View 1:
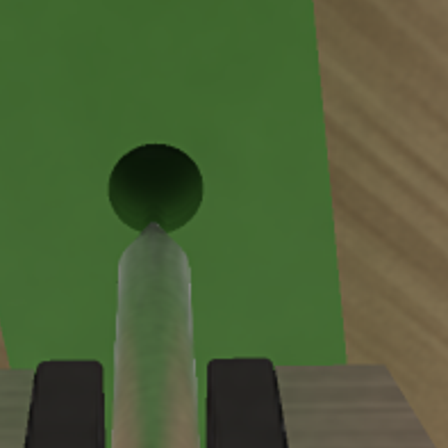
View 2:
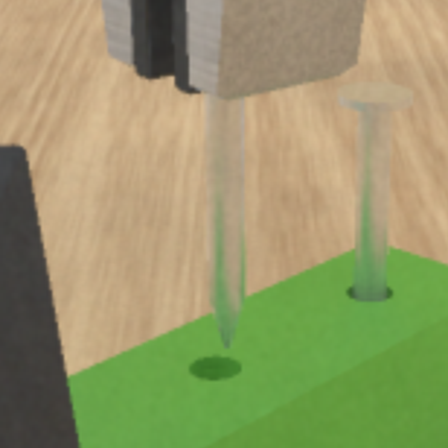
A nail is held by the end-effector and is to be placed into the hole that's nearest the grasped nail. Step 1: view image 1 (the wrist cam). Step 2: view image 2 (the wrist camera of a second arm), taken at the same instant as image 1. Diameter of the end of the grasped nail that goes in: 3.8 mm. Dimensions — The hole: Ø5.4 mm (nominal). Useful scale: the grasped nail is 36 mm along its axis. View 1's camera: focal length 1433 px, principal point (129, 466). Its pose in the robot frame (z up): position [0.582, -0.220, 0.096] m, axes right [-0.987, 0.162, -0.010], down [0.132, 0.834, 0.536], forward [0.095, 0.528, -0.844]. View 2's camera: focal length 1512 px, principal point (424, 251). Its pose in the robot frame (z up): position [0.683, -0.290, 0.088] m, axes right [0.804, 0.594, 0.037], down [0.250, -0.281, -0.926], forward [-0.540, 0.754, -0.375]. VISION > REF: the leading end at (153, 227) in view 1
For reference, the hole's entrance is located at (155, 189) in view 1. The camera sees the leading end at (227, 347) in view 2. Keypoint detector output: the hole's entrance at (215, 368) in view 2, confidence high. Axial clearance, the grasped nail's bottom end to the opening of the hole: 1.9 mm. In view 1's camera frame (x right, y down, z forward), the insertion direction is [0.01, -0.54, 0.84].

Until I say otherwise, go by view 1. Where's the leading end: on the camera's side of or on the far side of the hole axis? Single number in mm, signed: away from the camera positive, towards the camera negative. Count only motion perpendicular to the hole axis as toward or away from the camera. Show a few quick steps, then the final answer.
View 1: leading end at (153, 227), hole at (155, 189)
View 2: leading end at (227, 347), hole at (215, 368)
Let g be the gap along the axis, d the offset away from view 1's camera, and s the offset to the right in view 1
s ≈ -0.2 mm
In view 1 it looks 2.0 mm out along the axis: 0.37 g + 0.93 d = 2.0
In view 2 it looks 2.0 mm out along the axis: 0.9 g + 0.27 d + 0.35 s = 2.0
Solving: g = 1.9 mm, d = 1.4 mm
=> 1.4

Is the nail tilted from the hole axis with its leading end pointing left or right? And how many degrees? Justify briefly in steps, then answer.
Leading end at (153, 227)
20 mm back along its center line: (155, 407)
If it were straight, that would be at (155, 407)
The difference has a component of 0.0 px right
At about 22.62 px/mm, that's 0.0 / 22.62 = 0.0 mm
Its rear end leans asin(0.0 / 20) = 0° that way
=> 0 deg
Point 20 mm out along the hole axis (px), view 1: (158, 357)
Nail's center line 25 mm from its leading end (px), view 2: (224, 110)
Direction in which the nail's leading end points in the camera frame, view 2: [-0.04, 0.93, 0.37]
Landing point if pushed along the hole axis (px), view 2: (227, 364)
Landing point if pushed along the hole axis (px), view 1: (153, 214)

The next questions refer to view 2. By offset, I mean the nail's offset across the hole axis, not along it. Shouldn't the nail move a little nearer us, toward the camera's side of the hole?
Yes

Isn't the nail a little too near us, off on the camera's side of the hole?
No
